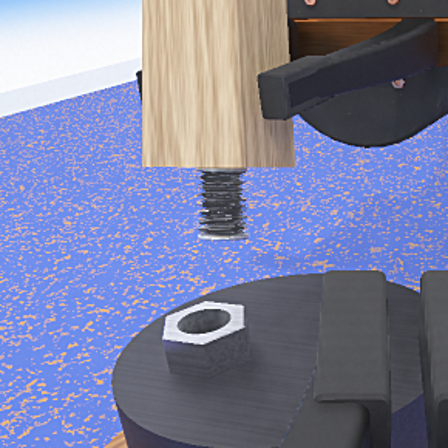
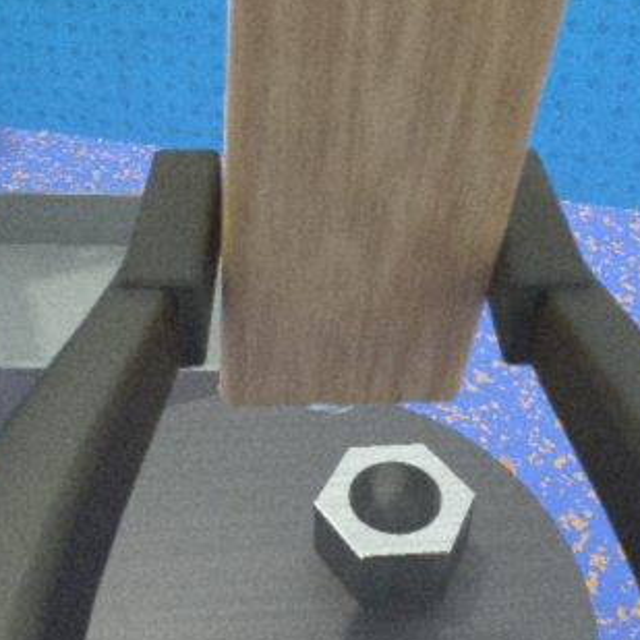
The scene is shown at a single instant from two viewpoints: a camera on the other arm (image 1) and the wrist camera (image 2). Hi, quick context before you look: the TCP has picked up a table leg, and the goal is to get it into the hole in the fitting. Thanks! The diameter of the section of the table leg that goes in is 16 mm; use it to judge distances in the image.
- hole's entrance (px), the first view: (204, 321)
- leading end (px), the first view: (223, 238)
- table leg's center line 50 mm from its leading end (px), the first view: (218, 66)
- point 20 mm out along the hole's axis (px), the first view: (192, 264)
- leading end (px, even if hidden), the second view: (325, 374)
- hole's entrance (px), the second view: (395, 496)
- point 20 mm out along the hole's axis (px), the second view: (400, 416)
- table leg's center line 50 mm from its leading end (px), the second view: (352, 172)
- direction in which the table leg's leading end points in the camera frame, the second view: [-0.08, 0.65, 0.76]
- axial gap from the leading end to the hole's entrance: 30.0 mm
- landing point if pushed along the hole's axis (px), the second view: (323, 499)
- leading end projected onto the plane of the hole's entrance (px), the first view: (239, 325)

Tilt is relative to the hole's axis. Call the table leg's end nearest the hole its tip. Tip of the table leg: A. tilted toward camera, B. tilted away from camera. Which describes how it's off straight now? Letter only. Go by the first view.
A

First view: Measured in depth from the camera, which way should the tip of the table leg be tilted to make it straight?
Away from the camera

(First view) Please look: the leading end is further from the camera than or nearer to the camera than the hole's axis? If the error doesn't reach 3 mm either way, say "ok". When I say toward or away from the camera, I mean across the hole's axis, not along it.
nearer

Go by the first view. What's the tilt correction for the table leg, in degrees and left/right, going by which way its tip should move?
9° right

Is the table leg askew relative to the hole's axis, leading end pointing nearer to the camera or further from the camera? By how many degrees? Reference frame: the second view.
further, 18°
